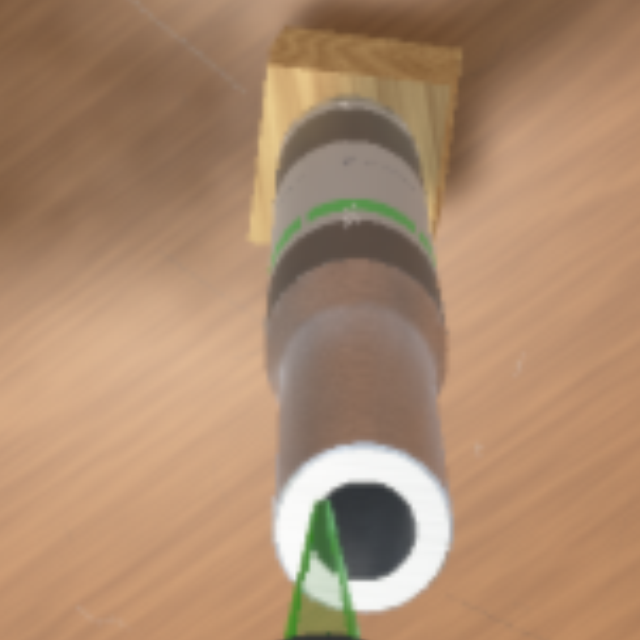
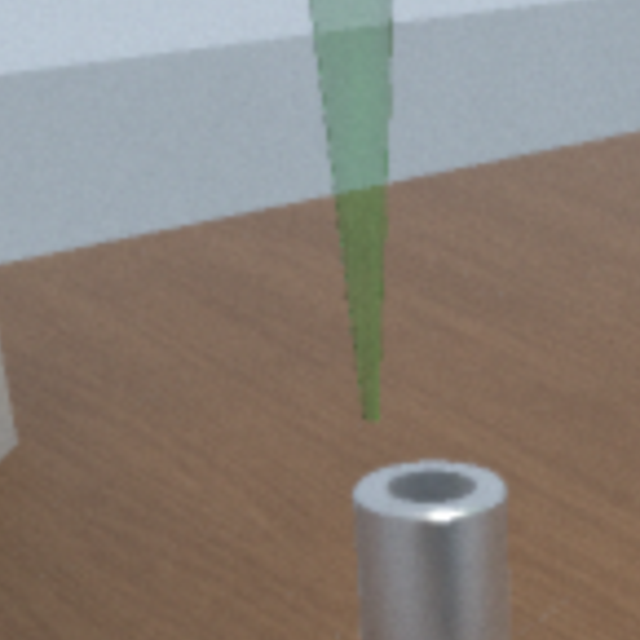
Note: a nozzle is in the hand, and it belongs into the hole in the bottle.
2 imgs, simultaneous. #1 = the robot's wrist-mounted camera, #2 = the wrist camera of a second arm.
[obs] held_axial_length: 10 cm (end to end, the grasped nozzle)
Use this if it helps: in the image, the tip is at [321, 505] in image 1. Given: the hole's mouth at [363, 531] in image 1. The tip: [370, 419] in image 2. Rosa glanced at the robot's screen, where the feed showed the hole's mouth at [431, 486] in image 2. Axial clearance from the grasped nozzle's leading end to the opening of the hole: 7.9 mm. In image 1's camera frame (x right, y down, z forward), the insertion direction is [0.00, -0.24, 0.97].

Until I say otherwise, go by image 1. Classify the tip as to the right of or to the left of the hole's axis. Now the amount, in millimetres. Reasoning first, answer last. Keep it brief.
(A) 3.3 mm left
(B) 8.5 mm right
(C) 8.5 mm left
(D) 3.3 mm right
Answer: Tip at [321, 505], hole at [363, 531]
Gap along the axis ≈ 7.9 mm
Pushed straight in, it lands at [321, 470]
Its miss has a component of 40.8 px to the left
Scale that way ≈ 12.48 px/mm
Offset = 40.8 / 12.48 = 3.3 mm
Answer: A
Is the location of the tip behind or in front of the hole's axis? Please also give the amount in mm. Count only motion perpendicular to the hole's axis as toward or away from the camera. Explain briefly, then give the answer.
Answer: Image 1: tip at [321, 505], hole at [363, 531]
Image 2: tip at [370, 419], hole at [431, 486]
Let g be the gap along the axis, d the offset away from image 1's camera, and s the offset to the right in image 1
s ≈ -3.3 mm
In image 1 it looks -2.1 mm out along the axis: 0.36 g + 0.93 d + 0.02 s = -2.1
In image 2 it looks 6.2 mm out along the axis: 0.93 g + 0.36 s = 6.2
Solving: g = 7.9 mm, d = -5.3 mm
Answer: in front, 5.3 mm
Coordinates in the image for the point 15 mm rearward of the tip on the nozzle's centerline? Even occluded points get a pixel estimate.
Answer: [321, 579]
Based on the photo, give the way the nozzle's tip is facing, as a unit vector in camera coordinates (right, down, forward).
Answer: [0.00, -0.24, 0.97]
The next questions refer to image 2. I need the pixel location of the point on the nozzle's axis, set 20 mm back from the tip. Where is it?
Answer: [360, 201]
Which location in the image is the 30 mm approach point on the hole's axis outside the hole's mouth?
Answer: [421, 171]
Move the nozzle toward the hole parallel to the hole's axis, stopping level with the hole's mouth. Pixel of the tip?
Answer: [374, 499]
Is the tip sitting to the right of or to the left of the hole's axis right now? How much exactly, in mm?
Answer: left, 5.3 mm
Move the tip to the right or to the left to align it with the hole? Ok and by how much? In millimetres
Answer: right, 5.3 mm
